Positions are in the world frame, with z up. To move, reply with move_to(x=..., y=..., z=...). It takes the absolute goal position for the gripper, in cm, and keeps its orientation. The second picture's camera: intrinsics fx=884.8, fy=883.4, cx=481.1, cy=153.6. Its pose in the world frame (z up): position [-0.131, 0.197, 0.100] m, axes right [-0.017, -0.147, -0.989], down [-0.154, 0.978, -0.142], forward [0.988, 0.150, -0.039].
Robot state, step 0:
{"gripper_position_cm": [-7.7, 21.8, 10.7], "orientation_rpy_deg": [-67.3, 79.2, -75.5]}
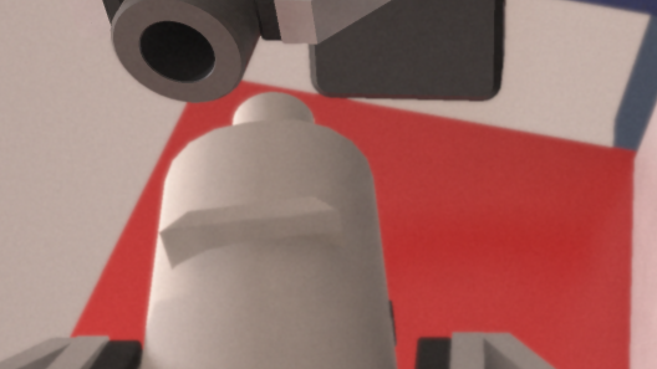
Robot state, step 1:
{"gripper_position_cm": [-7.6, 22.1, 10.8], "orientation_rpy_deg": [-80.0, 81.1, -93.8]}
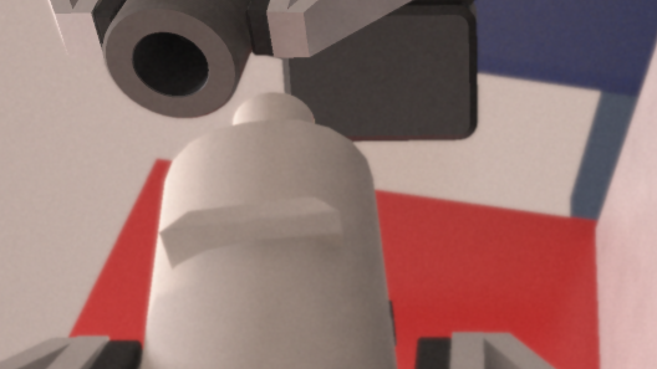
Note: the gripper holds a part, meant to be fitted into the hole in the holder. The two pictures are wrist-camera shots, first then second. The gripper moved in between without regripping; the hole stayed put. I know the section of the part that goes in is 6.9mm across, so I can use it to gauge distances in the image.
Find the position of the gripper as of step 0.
[-7.7, 21.8, 10.7]

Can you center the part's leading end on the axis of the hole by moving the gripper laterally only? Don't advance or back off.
move_to(x=-7.6, y=22.3, z=12.0)
